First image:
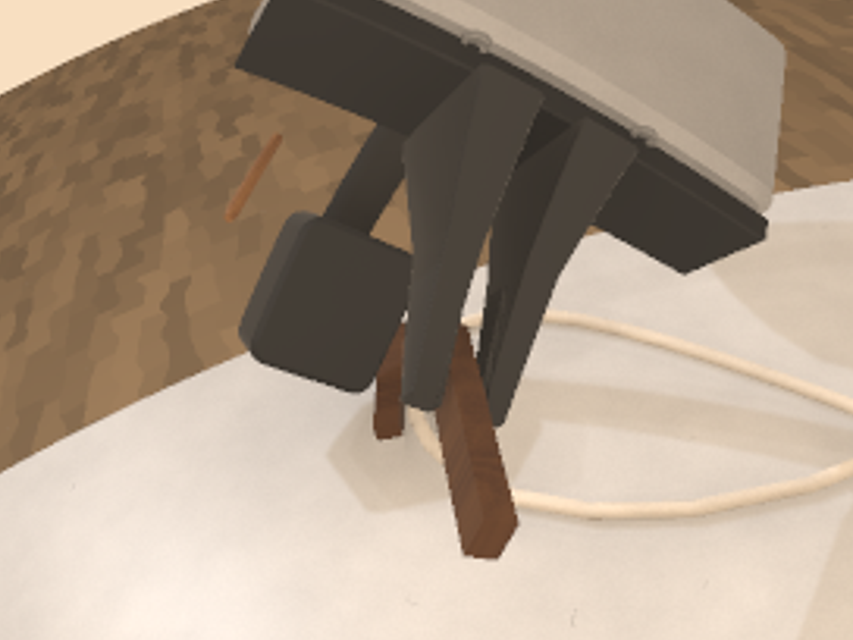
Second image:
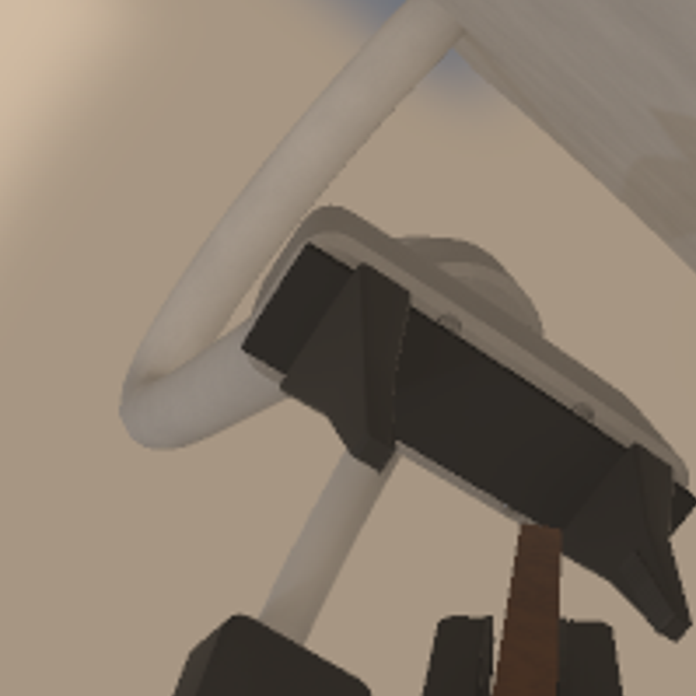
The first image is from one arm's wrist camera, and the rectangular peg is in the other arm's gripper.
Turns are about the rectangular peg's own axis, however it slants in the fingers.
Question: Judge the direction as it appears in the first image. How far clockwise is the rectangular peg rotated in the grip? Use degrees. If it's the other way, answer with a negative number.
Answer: -7
